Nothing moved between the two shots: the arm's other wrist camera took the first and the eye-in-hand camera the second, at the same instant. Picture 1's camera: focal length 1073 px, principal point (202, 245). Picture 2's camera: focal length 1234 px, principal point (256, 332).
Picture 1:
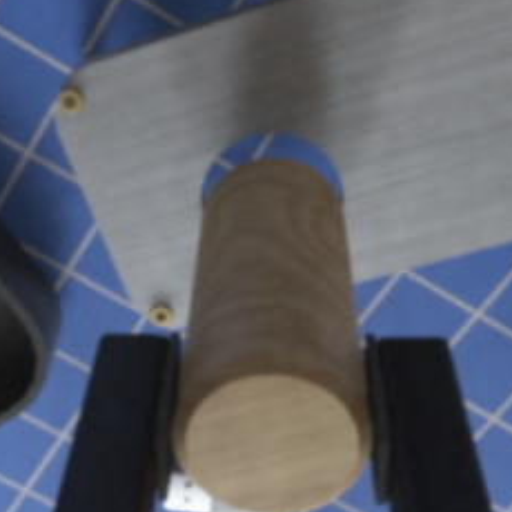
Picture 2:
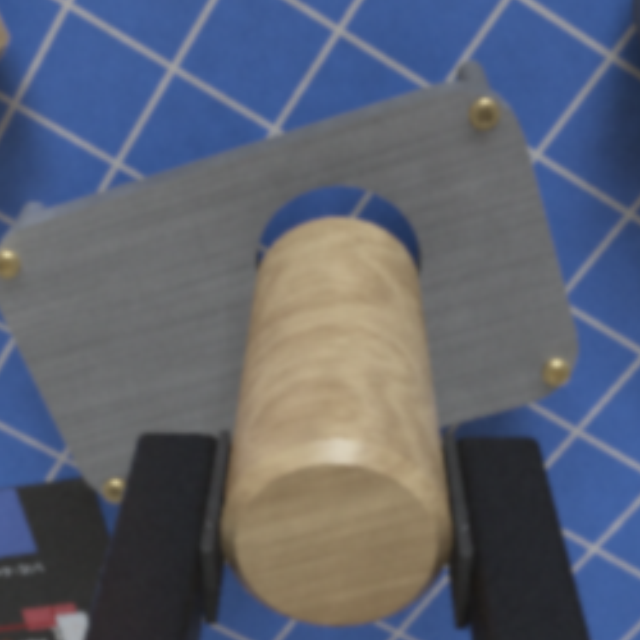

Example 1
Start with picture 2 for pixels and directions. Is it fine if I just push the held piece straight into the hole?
Yes. It's lined up and straight, so push it straight in.
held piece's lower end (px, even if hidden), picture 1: (272, 218)
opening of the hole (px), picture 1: (271, 199)
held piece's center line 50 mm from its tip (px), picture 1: (272, 357)
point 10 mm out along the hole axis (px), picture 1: (271, 220)
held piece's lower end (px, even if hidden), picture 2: (337, 289)
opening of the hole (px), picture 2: (338, 263)
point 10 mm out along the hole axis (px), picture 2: (338, 287)
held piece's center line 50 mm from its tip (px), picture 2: (336, 445)
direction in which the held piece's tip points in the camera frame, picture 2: [0.06, -0.46, 0.88]
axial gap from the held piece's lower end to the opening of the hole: 10 mm
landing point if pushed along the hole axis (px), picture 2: (336, 265)
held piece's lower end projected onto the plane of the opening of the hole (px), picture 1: (273, 197)
